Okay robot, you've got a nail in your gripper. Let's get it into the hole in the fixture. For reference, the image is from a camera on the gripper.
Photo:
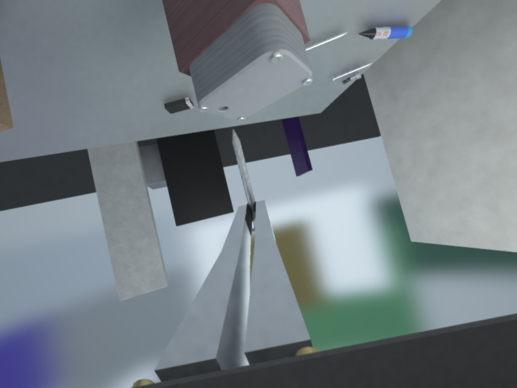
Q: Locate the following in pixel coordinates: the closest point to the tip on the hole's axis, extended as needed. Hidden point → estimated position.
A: (228, 131)

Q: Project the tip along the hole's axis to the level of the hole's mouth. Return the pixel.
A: (227, 107)

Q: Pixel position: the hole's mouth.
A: (223, 109)

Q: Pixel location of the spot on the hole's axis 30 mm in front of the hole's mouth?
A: (233, 152)

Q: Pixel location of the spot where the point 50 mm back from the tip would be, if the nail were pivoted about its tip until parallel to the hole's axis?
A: (251, 202)

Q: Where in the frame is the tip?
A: (233, 129)

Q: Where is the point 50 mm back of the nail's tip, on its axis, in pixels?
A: (251, 202)

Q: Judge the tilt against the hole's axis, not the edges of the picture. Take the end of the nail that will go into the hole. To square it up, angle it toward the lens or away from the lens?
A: Away from the lens
